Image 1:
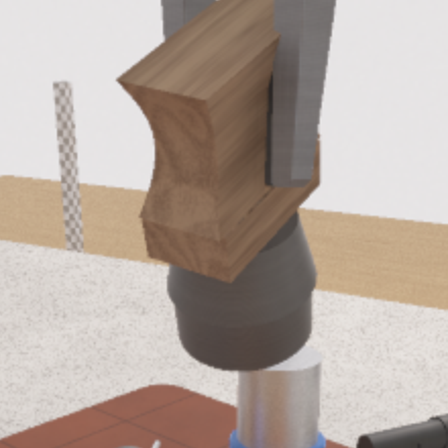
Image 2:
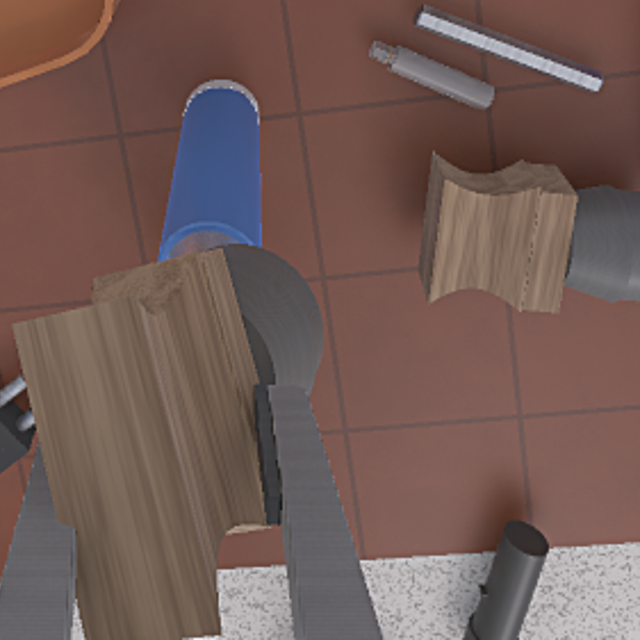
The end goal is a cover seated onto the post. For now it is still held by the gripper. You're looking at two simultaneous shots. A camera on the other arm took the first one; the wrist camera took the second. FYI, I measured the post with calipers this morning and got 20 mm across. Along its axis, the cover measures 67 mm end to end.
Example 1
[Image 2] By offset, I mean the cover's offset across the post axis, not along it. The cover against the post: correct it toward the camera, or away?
away

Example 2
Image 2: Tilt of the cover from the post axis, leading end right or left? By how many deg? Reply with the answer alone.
right, 15°

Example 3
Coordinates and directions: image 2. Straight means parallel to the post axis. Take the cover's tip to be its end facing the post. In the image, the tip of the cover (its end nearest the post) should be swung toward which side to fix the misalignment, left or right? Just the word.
left

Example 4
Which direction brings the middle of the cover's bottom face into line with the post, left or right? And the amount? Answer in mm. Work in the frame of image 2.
left, 8 mm

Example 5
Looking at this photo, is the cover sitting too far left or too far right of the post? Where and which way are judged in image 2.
It's sitting too far right.

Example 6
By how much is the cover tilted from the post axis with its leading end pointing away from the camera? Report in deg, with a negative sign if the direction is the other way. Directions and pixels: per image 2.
17

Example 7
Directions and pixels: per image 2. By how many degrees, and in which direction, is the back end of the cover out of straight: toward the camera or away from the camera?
17°, toward the camera
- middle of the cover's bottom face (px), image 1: [245, 326]
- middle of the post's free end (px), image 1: [280, 356]
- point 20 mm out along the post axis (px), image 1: [282, 271]
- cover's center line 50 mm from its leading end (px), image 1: [229, 126]
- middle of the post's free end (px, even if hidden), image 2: [205, 326]
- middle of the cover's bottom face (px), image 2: [242, 326]
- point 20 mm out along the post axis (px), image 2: [199, 391]
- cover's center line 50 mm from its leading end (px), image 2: [156, 422]
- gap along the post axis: 6 mm
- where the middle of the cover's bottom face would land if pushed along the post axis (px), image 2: [243, 308]
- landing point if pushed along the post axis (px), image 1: [244, 351]

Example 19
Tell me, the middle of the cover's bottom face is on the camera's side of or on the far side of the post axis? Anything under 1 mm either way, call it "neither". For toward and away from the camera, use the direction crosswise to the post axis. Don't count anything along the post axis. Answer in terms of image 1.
far side
